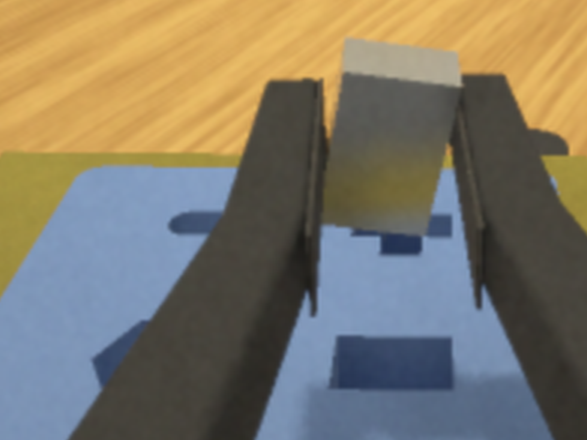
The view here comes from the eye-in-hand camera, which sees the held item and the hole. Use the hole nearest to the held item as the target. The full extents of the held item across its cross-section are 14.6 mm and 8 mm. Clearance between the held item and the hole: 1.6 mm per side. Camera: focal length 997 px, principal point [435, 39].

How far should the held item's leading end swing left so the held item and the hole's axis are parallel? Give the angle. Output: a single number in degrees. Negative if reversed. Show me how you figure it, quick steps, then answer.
Leading end at [371, 210]
20 mm back along its center line: [396, 90]
If it were straight, that would be at [367, 79]
The difference has a component of 28.4 px right
At about 7.9 px/mm, that's 28.4 / 7.9 = 3.6 mm
Its upper end leans asin(3.6 / 20) = 10° that way, so its leading end points left
Answer: -10
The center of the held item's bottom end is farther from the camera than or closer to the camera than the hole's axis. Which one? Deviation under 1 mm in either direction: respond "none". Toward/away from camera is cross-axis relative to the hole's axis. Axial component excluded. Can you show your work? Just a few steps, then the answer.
Leading end at [371, 210], hole at [392, 362]
Gap along the axis ≈ 26.9 mm
Pushed straight in, it lands at [375, 363]
Its miss has a component of 0.6 px closer to the camera
Scale that way ≈ 4.82 px/mm
Offset = 0.6 / 4.82 = 0.1 mm
Answer: none
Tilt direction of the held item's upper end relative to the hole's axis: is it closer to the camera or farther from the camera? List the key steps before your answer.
If it were straight, the held item would be seen about 56° from end-on
It's seen about 50° from end-on
Its upper end leans 56 - 50 = 6° closer to the camera, so its leading end points farther from the camera
Answer: Closer
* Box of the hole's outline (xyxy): [328, 335, 453, 390]
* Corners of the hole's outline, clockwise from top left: [336, 335], [452, 336], [453, 390], [328, 389]
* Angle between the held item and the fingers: 83 degrees
